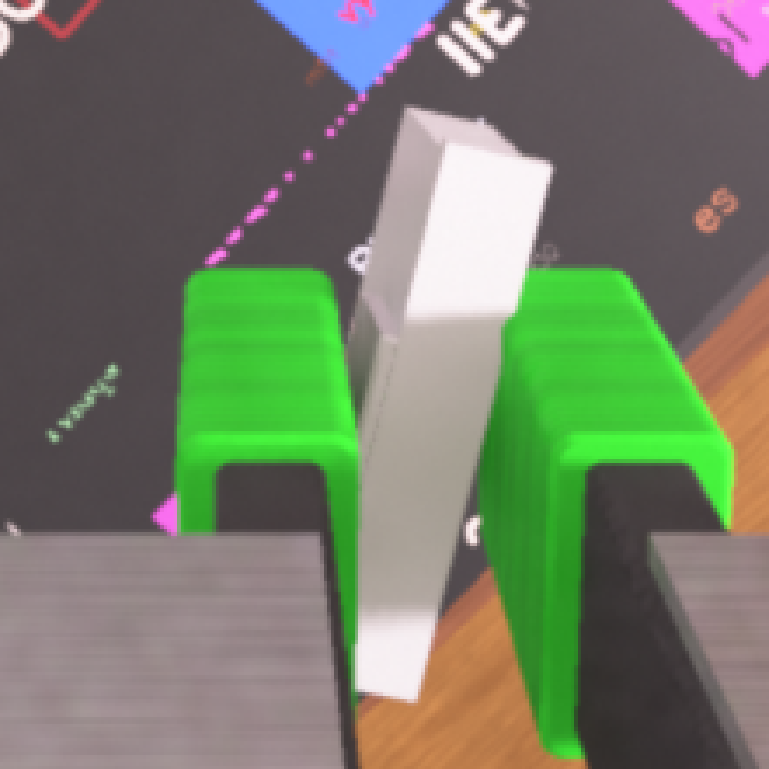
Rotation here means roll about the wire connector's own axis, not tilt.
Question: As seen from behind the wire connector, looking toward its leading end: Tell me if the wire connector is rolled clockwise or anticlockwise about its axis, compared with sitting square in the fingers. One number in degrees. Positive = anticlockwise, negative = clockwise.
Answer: -13.2
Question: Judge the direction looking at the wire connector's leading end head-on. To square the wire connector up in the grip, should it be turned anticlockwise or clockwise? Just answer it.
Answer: Clockwise
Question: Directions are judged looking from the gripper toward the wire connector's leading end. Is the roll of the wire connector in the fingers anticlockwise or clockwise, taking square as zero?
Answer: Clockwise
